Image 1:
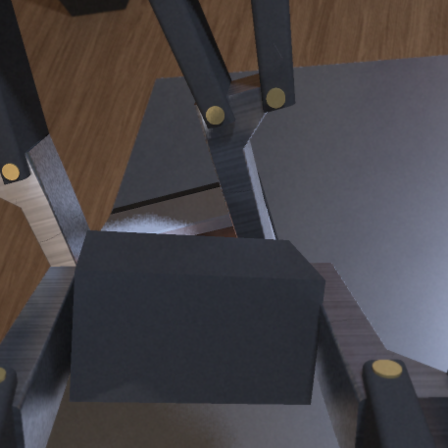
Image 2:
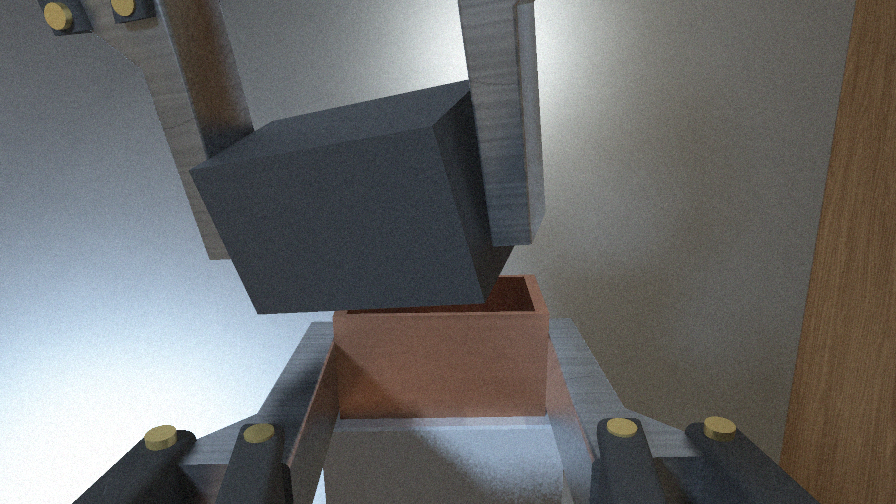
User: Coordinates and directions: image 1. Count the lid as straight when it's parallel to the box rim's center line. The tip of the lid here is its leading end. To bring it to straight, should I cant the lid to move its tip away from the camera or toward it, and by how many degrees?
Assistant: Tip toward the camera, 14°
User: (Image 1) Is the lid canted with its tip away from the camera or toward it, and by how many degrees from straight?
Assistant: Tip away from the camera, 14°
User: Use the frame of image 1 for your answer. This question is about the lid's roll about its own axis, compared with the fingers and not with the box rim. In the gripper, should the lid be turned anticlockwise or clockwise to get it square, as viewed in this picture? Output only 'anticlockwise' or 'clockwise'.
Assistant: anticlockwise
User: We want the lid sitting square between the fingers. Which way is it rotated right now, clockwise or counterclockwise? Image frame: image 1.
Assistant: Right now it's rotated clockwise, by 5°.
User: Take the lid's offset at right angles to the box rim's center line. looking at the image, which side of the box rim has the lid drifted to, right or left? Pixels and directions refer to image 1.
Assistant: right
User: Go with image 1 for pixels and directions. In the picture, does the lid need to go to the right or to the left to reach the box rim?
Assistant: It needs to go to the left.
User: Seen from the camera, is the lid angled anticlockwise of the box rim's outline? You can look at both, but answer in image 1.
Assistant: No
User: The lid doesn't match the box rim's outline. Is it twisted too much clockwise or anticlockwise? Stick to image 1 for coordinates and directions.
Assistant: clockwise
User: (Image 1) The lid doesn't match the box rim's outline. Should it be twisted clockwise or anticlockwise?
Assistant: anticlockwise
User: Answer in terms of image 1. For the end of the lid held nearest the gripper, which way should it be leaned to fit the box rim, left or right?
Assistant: left
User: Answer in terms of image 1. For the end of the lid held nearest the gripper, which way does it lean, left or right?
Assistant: right
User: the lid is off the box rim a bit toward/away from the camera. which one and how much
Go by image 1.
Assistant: toward, 16.1 mm
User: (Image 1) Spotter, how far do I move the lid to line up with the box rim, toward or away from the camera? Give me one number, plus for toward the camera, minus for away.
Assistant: -16.1 mm
